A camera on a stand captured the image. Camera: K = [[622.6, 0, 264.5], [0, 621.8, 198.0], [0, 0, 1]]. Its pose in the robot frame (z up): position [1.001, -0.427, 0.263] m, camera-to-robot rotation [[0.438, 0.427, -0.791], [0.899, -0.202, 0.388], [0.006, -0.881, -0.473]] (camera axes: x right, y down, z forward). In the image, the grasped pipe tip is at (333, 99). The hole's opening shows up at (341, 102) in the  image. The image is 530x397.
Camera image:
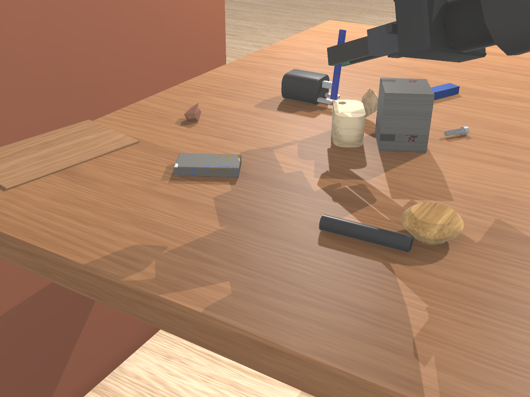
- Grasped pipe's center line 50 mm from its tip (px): (339, 52)
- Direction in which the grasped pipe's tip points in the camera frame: [-0.11, 0.96, 0.25]
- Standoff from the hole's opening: 2.4 mm
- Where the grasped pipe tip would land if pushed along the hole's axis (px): (333, 101)
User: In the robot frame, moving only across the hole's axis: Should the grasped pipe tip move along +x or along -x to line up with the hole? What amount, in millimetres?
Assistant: +x, 8.2 mm
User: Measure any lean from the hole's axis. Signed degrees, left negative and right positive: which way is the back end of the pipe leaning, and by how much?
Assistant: +4°
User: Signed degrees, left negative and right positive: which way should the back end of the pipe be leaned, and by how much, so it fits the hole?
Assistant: -4°
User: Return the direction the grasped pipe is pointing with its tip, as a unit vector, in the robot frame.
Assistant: [0.16, -0.19, -0.97]
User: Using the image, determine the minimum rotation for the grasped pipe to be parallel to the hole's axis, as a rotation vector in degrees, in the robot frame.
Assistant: [11, 9, 0]
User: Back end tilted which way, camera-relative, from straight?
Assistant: Away from the camera.
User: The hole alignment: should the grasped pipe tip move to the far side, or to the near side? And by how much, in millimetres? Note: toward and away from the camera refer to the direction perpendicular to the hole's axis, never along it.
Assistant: Unclear from this view: somewhere between 11.0 mm to the near side and 3.0 mm to the far side. A closer look or another angle would help.
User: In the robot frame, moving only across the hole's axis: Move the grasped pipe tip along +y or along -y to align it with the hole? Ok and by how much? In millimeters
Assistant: +y, 5.9 mm
